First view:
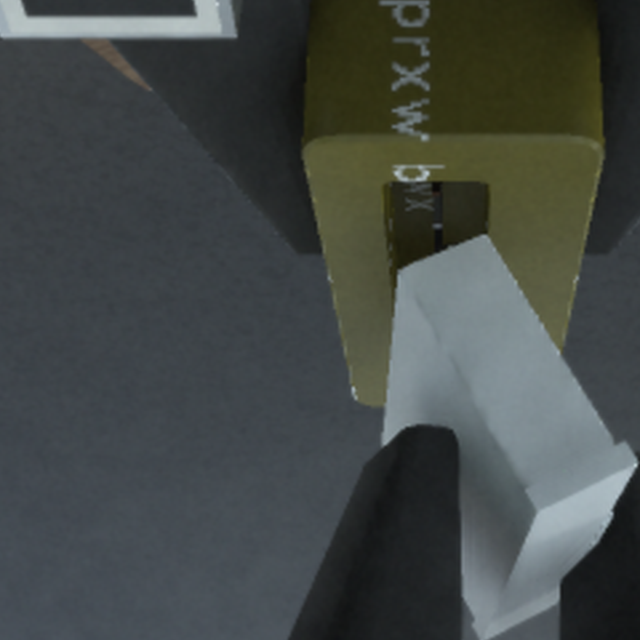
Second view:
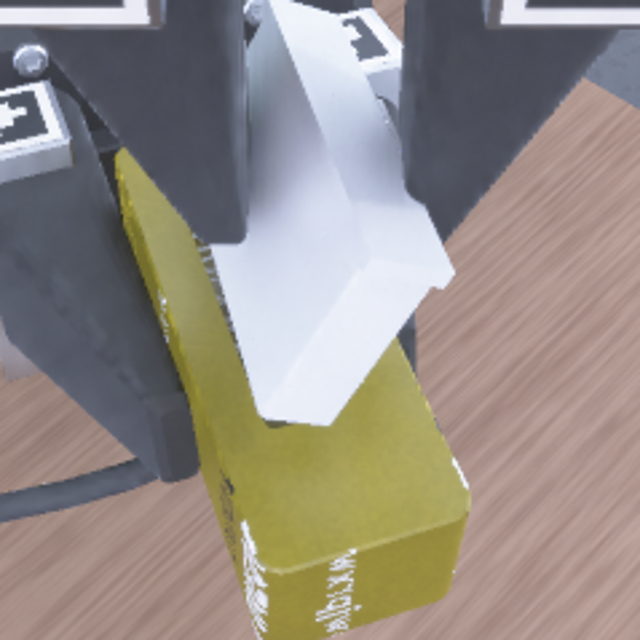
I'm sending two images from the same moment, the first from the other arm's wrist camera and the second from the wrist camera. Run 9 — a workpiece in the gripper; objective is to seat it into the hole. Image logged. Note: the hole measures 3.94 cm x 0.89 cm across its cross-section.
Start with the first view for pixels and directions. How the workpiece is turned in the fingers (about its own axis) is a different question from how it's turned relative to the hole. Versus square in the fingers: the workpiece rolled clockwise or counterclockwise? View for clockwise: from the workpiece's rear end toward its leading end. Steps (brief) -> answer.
Across its leading end, its midline runs from (387, 369) to (465, 335)
Square in the fingers, that would run from (389, 363) to (462, 341)
So it's rolled about 17° counterclockwise
Answer: Counterclockwise
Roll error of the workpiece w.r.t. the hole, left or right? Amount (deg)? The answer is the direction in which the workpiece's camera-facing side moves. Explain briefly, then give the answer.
Across its leading end, its midline runs from (387, 369) to (465, 335)
Matched to the hole, that would run from (387, 371) to (465, 333)
So it's rolled about 6° right
Answer: 6° right
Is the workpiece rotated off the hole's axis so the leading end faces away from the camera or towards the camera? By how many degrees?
3° away
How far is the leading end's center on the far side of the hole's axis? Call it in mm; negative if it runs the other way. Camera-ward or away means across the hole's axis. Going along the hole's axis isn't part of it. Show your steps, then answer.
The first view: leading end at (426, 352), hole at (438, 283)
The second view: leading end at (253, 285), hole at (251, 282)
Let g be the gap along the axis, d the offset away from the first view's camera, and s the offset to the right in the first view
s ≈ -1.0 mm
In the first view it looks 6.6 mm out along the axis: 0.91 g + 0.42 d = 6.6
In the second view it looks -0.4 mm out along the axis: 0.62 g - 0.76 d + 0.21 s = -0.4
Solving: g = 5.2 mm, d = 4.5 mm
Answer: 4.5
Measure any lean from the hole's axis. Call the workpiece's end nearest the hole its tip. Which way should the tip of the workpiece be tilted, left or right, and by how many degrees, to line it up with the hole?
Right, 28 degrees
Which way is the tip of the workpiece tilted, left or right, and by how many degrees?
Left, 28 degrees
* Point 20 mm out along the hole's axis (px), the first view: (437, 489)
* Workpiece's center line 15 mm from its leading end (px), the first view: (502, 483)
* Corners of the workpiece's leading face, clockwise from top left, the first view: (396, 266), (487, 229), (449, 415), (380, 446)
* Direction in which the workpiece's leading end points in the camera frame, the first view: [-0.47, -0.81, 0.36]
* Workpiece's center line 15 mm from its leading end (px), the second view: (313, 186)
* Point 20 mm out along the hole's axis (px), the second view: (247, 162)
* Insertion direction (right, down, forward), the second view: [-0.01, 0.59, 0.81]
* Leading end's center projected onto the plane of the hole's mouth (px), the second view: (253, 313)
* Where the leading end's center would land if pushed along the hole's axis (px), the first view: (427, 302)
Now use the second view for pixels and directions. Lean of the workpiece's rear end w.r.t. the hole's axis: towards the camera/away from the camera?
Away
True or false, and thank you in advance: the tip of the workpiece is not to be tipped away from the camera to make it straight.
False
